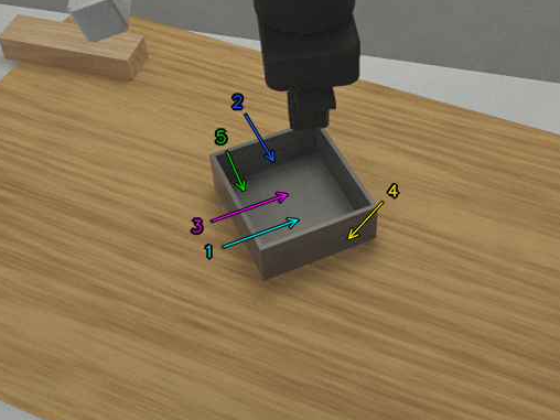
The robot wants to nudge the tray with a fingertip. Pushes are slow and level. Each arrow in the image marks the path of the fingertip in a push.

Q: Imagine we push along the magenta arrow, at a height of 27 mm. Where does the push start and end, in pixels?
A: From (211, 221) to (286, 194)

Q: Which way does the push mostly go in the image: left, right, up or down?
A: right

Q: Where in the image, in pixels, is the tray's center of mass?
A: (292, 200)

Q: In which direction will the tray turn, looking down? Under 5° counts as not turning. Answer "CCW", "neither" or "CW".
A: neither
